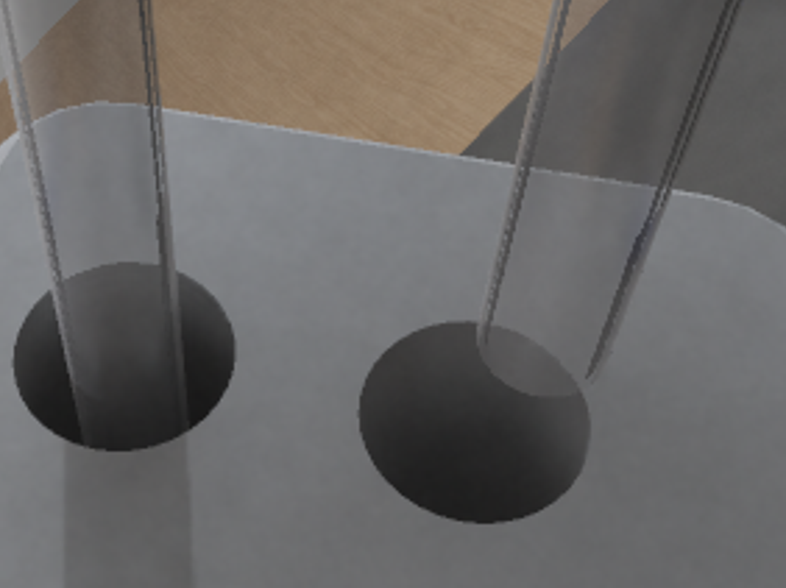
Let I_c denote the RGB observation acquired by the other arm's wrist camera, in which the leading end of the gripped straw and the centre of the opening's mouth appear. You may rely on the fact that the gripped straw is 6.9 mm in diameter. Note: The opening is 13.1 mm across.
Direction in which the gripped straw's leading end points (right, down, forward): [0.01, 0.59, 0.81]
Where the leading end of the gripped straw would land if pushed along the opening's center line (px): x=519, y=422
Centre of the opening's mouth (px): x=474, y=417
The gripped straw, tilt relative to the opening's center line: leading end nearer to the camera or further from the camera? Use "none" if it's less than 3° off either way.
none
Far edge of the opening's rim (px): x=499, y=325
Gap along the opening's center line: 9 mm
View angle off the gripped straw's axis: 34°
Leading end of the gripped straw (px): x=542, y=340
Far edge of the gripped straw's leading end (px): x=555, y=288
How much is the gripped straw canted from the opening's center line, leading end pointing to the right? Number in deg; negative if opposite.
0
